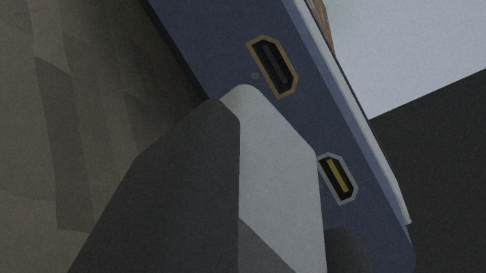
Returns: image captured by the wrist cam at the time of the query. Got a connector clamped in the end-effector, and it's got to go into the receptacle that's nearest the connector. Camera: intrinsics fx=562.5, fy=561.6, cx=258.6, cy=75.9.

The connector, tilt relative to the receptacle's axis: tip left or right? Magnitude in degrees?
Right, 1°
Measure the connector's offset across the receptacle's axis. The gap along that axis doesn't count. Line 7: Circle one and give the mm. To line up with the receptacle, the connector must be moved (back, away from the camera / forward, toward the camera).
Back, away from the camera, 1.5 mm
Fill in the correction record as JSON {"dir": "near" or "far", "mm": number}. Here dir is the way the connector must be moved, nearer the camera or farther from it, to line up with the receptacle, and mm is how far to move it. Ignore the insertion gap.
{"dir": "far", "mm": 1.5}
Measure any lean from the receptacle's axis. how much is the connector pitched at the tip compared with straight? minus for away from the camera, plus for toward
-2°
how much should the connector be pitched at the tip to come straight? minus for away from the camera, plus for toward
+2°
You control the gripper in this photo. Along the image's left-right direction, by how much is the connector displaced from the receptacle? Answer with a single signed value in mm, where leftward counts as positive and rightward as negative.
+1.7 mm
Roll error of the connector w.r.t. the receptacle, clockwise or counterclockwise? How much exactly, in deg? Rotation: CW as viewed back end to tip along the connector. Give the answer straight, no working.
Counterclockwise, 13°
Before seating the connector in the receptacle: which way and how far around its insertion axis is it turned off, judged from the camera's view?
counterclockwise 13°
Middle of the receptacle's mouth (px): [275, 65]
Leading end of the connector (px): [266, 113]
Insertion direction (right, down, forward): [0.03, -0.40, 0.92]
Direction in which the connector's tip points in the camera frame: [0.05, -0.36, 0.93]
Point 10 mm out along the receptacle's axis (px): [275, 82]
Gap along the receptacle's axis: 28.3 mm
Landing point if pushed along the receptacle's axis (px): [267, 59]
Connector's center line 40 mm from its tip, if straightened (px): [261, 254]
